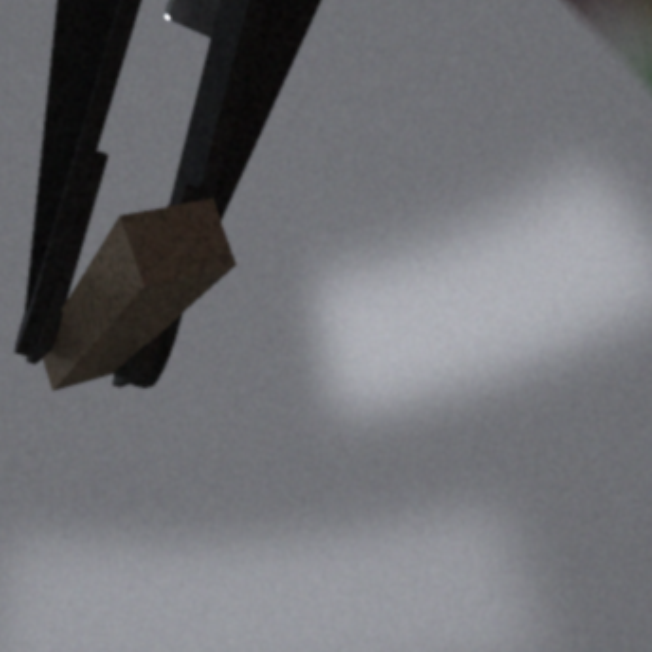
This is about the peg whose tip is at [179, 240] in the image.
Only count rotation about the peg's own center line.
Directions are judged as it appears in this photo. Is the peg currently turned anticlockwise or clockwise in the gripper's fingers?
Anticlockwise
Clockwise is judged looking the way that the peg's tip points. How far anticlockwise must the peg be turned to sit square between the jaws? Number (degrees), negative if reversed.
31.5
